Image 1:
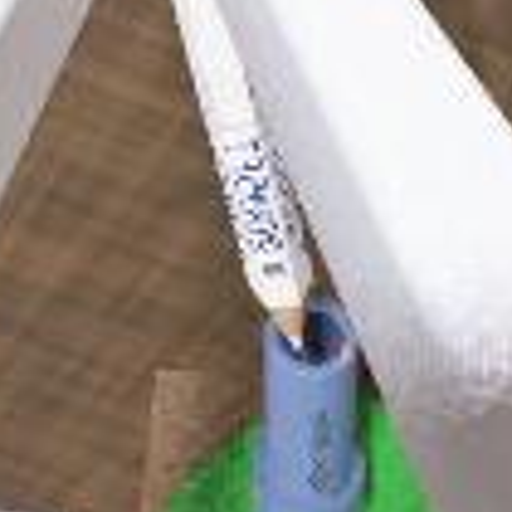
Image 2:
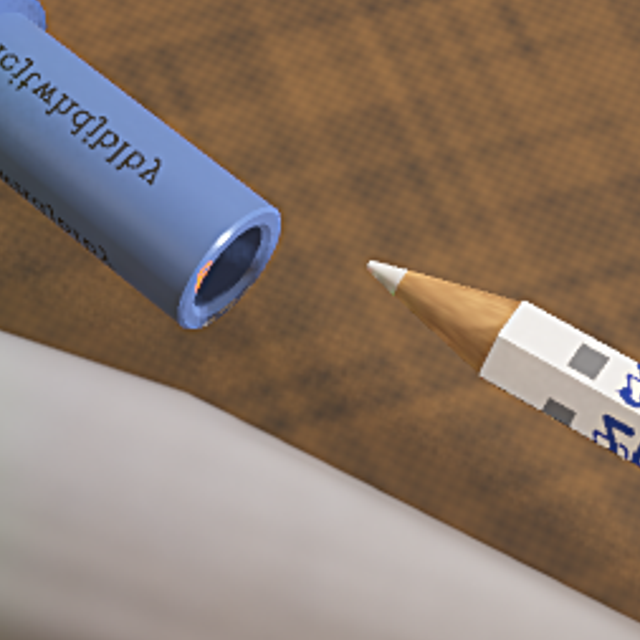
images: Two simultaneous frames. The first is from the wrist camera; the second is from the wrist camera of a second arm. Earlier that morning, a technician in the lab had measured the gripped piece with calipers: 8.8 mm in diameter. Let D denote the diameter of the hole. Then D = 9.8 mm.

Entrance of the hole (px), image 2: (232, 271)
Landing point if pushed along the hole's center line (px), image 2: (261, 182)
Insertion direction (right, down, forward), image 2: [-0.70, -0.61, 0.36]
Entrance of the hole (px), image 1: (312, 333)

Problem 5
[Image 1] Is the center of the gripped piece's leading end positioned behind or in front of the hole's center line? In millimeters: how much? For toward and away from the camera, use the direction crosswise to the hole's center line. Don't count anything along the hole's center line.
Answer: In front, 12 mm

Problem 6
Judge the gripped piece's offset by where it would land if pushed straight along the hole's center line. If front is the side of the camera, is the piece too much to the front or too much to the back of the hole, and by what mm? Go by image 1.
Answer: Too much to the front, 12 mm.
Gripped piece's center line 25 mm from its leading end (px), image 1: (268, 230)
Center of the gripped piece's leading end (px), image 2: (368, 264)

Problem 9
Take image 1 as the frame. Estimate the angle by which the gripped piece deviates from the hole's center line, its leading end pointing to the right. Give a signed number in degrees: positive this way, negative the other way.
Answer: 9
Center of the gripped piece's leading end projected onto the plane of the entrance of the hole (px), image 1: (296, 400)
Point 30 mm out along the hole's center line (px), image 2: (470, 458)
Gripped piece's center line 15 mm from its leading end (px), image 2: (512, 345)
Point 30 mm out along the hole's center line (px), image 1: (315, 203)
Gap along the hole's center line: 13 mm
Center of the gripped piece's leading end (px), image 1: (297, 345)

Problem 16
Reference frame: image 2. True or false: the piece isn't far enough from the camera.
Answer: True

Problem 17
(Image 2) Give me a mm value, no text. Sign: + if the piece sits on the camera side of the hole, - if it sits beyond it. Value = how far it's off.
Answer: 8

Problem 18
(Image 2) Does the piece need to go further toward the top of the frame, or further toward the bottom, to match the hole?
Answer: Further toward the bottom

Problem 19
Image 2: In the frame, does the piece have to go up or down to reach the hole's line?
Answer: It has to go down in the frame.
